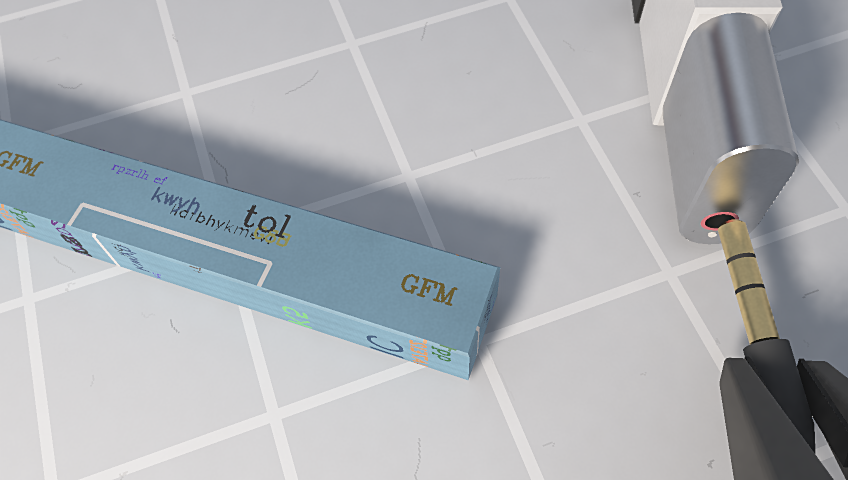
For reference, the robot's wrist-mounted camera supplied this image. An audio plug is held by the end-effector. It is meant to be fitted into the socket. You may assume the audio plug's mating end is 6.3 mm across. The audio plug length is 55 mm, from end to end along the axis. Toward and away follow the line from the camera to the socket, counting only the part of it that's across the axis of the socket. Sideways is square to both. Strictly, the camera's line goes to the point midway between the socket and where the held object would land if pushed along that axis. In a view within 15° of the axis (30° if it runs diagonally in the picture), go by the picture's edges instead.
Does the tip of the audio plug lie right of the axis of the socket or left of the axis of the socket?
right
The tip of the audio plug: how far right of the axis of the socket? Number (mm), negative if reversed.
+2.3
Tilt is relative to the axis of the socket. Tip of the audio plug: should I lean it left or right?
Right.
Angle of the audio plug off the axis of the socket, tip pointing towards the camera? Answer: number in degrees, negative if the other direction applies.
+6
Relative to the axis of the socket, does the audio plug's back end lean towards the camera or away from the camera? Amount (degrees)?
6° away
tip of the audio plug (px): (730, 223)
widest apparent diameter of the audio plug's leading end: 20 px
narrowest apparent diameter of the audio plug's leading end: 7 px
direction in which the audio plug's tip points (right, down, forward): [-0.09, -0.90, 0.42]
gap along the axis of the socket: 1.9 mm
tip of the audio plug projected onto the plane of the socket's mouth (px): (729, 216)
